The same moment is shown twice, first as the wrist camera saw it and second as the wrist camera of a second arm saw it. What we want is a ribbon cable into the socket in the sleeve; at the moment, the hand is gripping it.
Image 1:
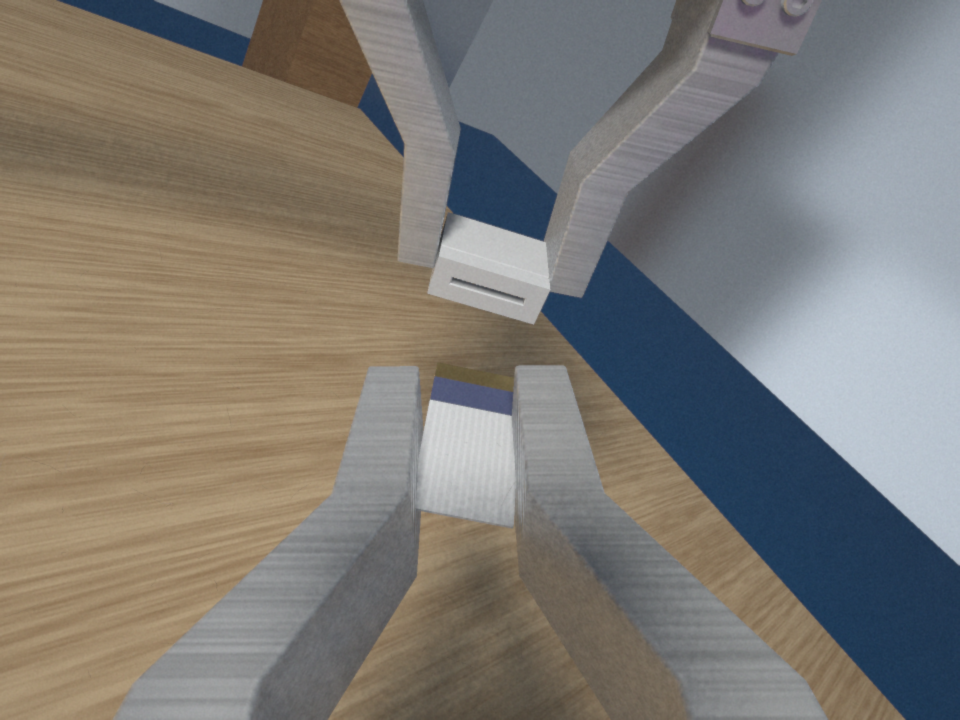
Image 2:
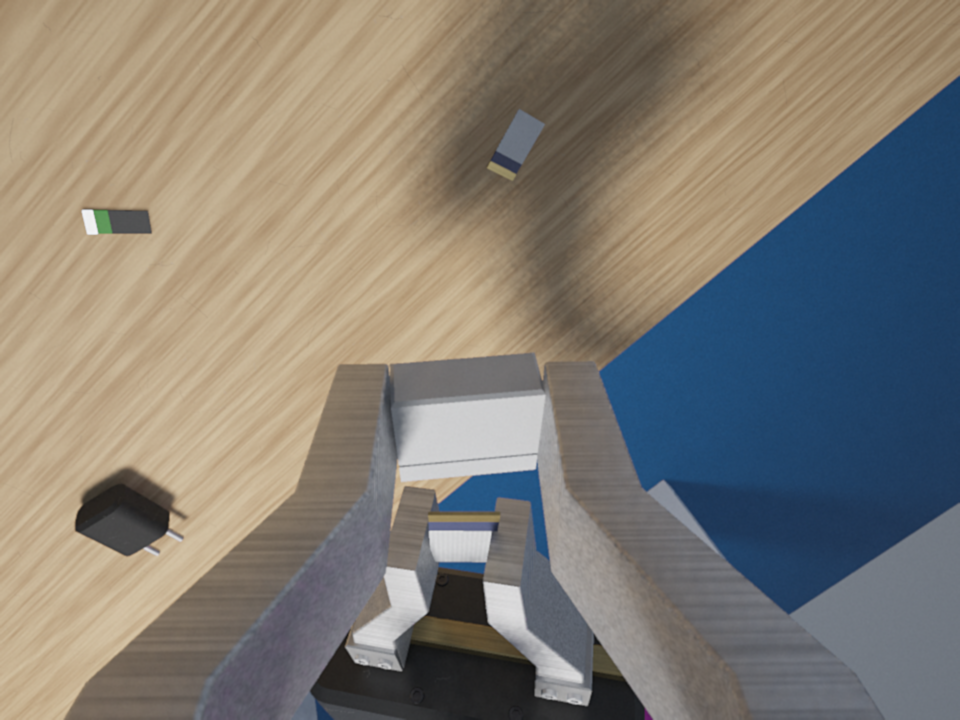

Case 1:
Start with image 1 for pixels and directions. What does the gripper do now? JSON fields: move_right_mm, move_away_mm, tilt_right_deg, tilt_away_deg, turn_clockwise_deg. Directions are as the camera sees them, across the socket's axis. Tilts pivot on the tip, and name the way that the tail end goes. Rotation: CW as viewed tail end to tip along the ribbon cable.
{"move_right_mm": 0.6, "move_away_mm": -1.8, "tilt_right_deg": 2, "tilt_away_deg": -6, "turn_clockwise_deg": 6}
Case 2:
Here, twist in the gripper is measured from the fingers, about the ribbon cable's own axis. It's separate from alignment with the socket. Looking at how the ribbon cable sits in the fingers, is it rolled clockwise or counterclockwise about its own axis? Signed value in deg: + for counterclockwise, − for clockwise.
-10
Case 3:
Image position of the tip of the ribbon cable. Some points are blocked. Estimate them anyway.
[479, 372]
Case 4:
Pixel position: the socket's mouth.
[488, 291]
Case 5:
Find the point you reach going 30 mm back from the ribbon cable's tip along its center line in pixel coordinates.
[463, 499]
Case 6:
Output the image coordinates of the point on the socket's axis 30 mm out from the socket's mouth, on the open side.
[482, 372]
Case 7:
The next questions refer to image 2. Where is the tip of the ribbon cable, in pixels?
[464, 513]
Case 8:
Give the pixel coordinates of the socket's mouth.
[465, 453]
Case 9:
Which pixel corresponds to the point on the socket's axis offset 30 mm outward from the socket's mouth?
[465, 524]
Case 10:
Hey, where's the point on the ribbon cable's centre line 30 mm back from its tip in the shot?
[462, 556]
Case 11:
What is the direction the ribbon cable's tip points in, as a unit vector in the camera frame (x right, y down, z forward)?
[0.02, -0.62, -0.79]
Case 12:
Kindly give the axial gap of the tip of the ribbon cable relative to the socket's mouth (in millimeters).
27.9 mm
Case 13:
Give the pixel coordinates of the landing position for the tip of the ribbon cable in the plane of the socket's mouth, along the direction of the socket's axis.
[464, 446]
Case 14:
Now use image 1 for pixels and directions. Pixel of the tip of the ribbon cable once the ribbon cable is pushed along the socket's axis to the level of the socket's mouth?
[485, 297]
